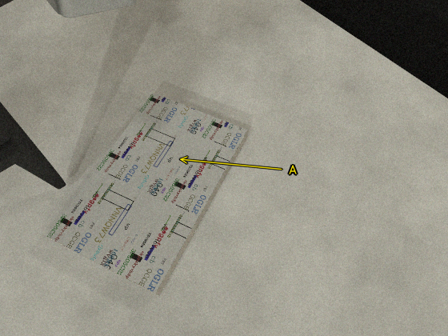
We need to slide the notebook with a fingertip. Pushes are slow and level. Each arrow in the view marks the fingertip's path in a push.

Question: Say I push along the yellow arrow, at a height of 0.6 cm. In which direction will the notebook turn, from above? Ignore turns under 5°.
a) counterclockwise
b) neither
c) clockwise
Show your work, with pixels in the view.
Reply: The push goes from [281, 169] to [180, 159].
In the view, it goes mostly left.
The center of mass is at [155, 182].
The push's line passes above the center of mass.
Pushing left, above the center of mass, turns it counterclockwise.
Answer: a
